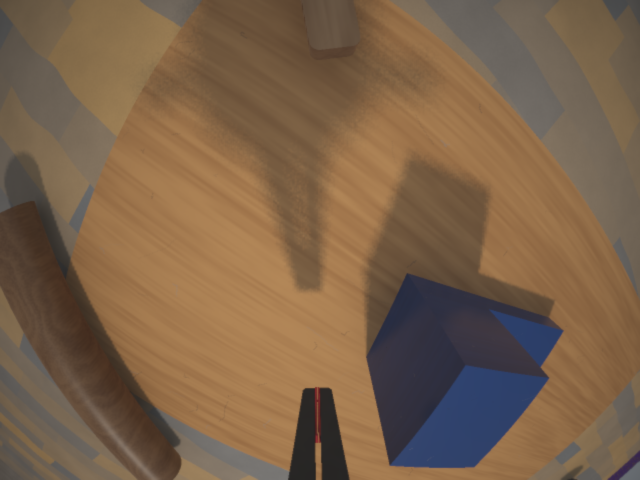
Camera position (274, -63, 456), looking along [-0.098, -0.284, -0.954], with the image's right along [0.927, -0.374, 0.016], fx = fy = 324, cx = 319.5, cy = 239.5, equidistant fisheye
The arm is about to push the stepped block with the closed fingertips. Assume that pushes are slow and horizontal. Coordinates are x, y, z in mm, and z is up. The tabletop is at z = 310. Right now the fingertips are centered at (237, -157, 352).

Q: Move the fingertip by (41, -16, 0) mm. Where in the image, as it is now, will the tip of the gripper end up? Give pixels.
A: (415, 385)

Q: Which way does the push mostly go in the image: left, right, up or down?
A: right

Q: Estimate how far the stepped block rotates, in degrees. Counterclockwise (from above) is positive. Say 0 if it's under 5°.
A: 0

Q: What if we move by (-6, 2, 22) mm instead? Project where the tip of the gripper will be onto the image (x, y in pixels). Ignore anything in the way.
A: (302, 431)

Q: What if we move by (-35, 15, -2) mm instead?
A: (232, 383)

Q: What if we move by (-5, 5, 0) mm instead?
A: (302, 386)

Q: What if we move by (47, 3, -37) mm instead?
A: (399, 308)
